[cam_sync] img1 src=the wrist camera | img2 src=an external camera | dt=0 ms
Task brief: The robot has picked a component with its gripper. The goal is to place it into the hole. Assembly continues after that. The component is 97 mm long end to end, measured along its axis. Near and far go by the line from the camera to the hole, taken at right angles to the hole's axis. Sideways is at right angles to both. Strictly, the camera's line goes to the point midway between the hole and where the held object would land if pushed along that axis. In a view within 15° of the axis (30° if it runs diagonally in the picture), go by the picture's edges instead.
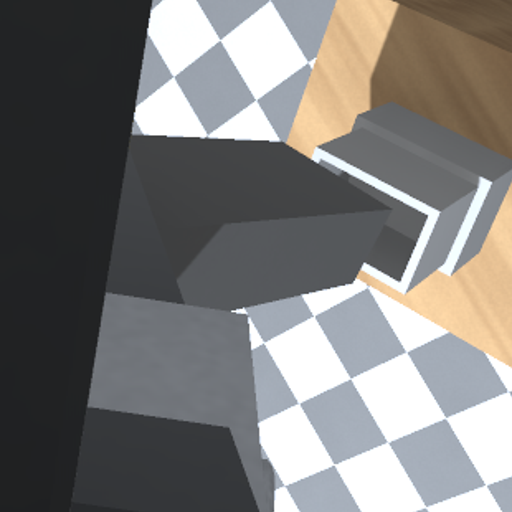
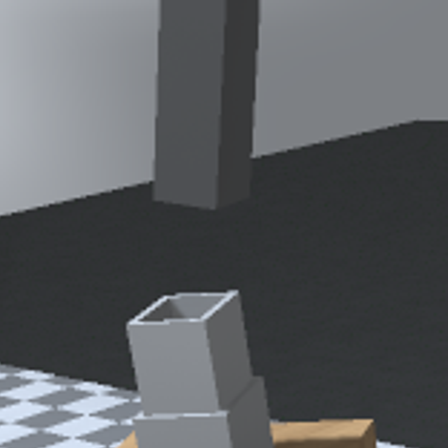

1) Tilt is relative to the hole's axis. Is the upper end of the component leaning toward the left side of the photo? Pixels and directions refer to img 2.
No
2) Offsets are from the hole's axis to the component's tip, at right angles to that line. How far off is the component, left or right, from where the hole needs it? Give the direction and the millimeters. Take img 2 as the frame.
8 mm right
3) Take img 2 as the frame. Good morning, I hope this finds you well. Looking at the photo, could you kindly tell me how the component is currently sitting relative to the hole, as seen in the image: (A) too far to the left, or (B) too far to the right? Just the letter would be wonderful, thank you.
B
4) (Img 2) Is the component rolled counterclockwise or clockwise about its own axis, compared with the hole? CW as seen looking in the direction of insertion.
clockwise
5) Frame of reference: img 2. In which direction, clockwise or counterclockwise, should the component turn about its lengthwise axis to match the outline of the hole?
counterclockwise
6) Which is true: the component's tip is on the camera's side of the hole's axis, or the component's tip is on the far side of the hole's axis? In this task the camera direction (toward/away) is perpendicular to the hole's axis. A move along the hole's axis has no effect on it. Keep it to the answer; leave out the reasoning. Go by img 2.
camera's side
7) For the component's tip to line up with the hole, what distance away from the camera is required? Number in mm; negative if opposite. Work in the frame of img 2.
3
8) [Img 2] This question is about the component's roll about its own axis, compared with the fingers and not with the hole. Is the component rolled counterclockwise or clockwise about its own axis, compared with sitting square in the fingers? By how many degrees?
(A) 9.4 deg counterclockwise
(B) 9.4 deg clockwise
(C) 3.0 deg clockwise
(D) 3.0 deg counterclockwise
B
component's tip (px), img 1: [316, 211]
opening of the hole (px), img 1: [359, 219]
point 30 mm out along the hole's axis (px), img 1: [283, 263]
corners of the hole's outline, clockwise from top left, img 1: [320, 158], [428, 215], [399, 282], [296, 223]
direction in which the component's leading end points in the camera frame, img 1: [0.53, 0.01, 0.85]
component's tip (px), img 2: [202, 198]
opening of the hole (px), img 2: [183, 307]
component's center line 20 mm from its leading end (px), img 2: [206, 104]
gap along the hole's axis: 24 mm
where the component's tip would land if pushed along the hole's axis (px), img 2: [220, 305]
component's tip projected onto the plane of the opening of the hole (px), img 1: [375, 180]
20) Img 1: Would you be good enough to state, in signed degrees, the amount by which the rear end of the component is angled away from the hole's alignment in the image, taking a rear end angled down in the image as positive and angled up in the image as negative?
-9.5°
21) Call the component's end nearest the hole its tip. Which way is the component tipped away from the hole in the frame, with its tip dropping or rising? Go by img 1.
dropping
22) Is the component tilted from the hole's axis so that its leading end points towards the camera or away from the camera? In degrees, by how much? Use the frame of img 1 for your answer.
7.4 deg away
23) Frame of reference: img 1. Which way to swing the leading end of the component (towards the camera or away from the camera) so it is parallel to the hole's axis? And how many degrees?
7.4 deg towards
